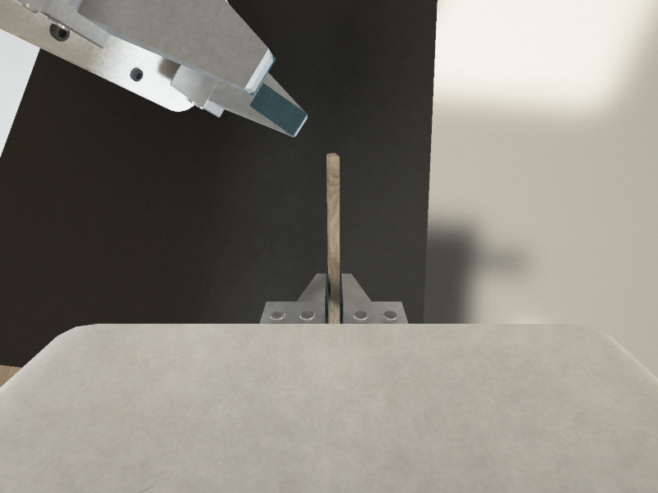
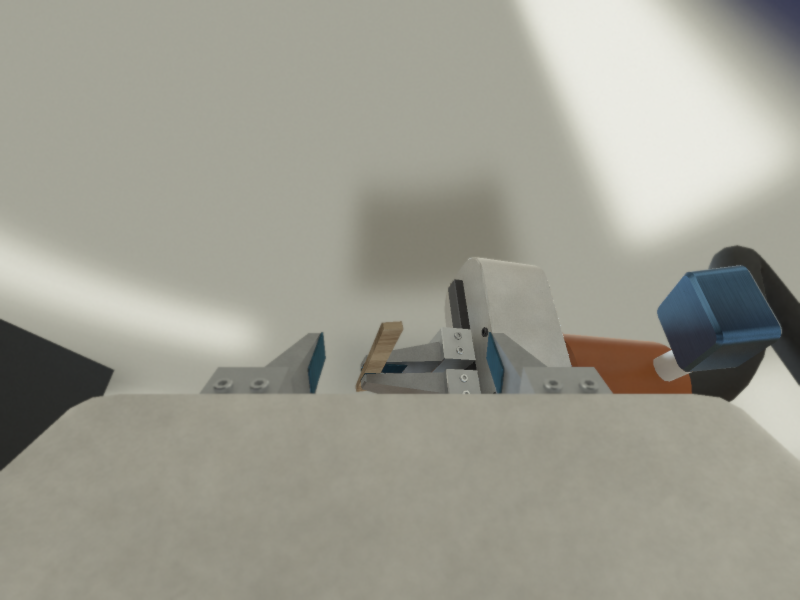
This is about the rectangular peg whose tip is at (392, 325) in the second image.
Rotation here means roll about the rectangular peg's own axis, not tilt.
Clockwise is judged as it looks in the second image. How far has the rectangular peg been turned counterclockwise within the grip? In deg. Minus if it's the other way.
8
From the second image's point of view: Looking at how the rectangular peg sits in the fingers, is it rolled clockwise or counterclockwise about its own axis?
Counterclockwise
